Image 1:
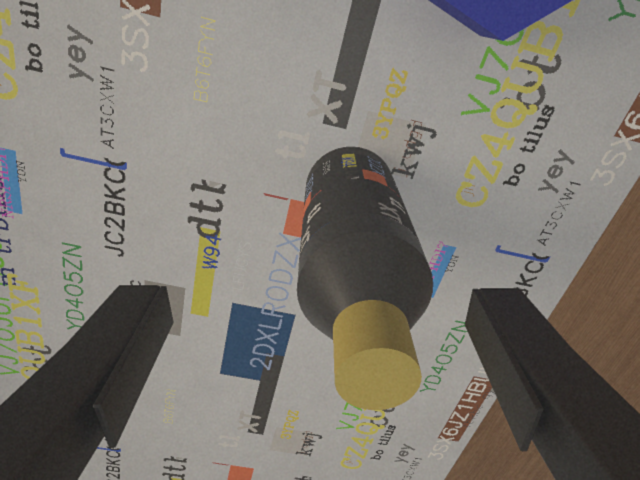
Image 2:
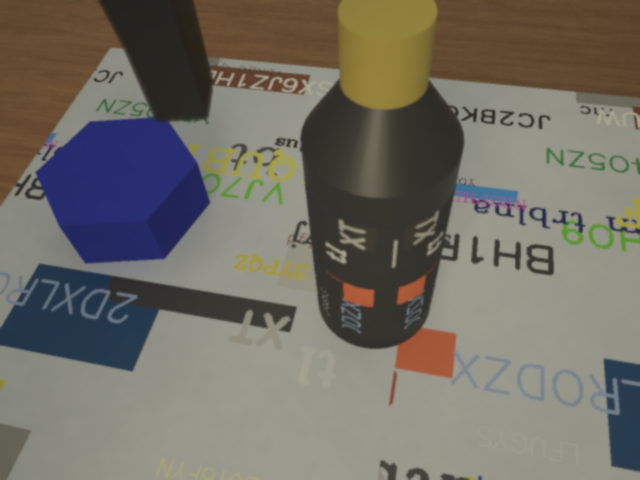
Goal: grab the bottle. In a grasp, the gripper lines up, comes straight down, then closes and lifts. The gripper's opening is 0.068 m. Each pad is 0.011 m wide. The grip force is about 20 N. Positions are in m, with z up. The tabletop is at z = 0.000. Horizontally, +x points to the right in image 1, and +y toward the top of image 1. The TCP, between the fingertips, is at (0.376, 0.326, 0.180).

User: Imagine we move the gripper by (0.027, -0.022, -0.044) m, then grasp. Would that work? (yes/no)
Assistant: no

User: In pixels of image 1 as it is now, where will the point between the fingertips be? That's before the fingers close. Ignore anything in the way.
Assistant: (396, 277)

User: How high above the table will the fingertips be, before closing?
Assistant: 0.136 m

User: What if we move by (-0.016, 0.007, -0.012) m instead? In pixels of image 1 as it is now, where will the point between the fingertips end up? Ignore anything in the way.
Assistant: (254, 251)

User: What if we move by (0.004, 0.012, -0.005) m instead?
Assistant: (335, 250)

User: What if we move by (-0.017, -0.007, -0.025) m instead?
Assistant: (262, 271)

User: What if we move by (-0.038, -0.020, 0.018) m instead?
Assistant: (143, 434)

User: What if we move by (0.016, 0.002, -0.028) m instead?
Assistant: (377, 240)

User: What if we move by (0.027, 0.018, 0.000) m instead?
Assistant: (449, 236)
